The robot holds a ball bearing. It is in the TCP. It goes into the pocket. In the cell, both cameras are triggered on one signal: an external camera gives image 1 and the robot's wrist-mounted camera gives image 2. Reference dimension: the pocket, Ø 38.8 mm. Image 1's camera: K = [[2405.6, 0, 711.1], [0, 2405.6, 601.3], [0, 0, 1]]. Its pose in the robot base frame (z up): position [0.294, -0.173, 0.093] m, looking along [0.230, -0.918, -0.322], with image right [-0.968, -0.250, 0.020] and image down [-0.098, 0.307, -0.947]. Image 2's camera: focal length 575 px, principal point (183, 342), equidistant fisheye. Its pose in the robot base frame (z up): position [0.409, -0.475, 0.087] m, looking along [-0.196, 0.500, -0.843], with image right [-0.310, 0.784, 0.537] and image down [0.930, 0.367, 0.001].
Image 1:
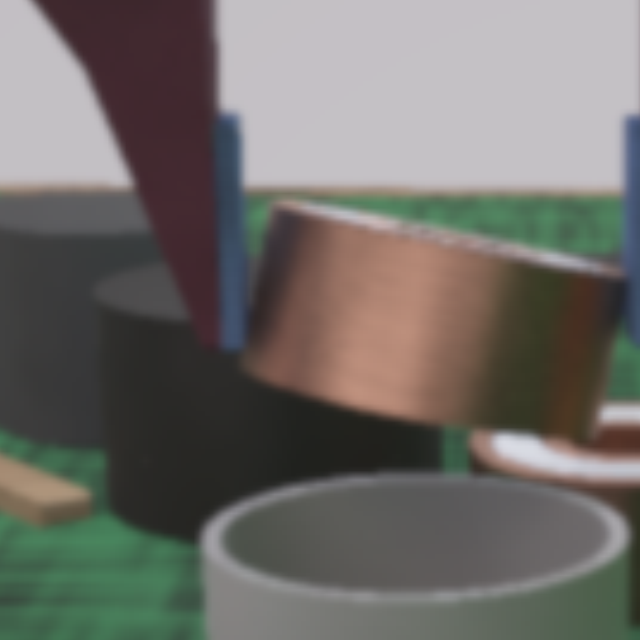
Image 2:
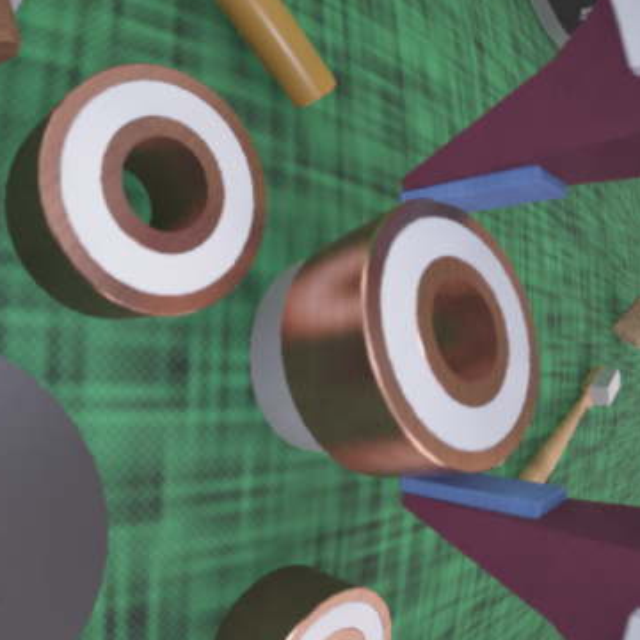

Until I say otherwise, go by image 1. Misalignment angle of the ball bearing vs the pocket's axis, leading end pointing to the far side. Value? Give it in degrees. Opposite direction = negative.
-8
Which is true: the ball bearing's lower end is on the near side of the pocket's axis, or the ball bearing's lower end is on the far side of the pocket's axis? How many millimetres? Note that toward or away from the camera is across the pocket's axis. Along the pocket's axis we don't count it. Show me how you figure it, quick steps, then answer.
Image 1: leading end at (420, 400), pocket at (417, 532)
Image 2: leading end at (381, 354), pocket at (405, 356)
Let g be the gap along the axis, d the offset away from image 1's camera, and s the offset to the right in image 1
s ≈ 0.6 mm
In image 1 it looks 14.0 mm out along the axis: 0.96 g + 0.29 d = 14.0
In image 2 it looks -4.0 mm out along the axis: 0.82 g - 0.58 d - 0.02 s = -4.0
Solving: g = 8.8 mm, d = 19.3 mm
So: far side, 19.3 mm
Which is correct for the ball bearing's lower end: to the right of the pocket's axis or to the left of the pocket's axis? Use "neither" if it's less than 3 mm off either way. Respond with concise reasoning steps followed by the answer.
Leading end at (420, 400), pocket at (417, 532)
Gap along the axis ≈ 8.7 mm
Pushed straight in, it lands at (422, 479)
Its miss has a component of 6.2 px right
Scale that way ≈ 9.73 px/mm
Offset = 6.2 / 9.73 = 0.6 mm
So: neither
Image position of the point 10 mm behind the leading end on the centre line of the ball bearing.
(438, 307)
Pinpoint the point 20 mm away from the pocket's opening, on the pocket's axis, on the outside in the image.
(413, 335)
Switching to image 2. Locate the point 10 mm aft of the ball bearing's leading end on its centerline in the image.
(427, 341)
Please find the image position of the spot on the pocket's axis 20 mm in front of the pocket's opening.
(498, 358)
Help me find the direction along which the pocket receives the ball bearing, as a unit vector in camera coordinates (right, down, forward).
[-0.54, 0.00, 0.84]
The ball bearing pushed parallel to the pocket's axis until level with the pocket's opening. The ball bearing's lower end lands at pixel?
(340, 353)
